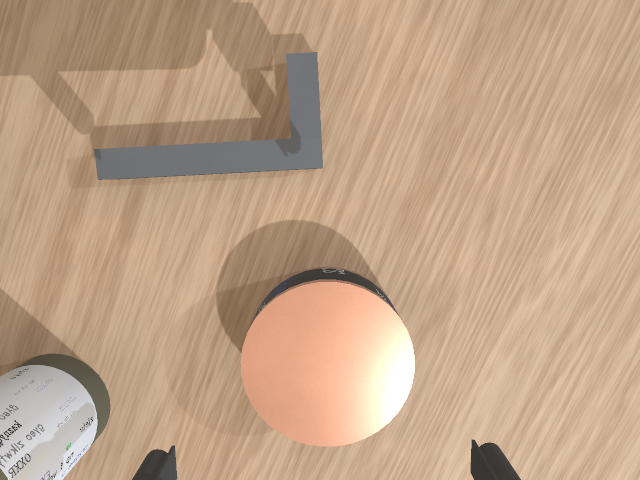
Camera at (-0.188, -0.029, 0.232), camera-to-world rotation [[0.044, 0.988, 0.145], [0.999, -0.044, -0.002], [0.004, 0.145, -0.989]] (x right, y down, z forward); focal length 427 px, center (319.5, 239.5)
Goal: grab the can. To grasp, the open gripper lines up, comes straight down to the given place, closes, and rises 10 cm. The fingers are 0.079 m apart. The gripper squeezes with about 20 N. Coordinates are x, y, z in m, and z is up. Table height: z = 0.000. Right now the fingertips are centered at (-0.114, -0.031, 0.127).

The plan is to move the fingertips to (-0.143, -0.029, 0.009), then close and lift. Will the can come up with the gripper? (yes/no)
no
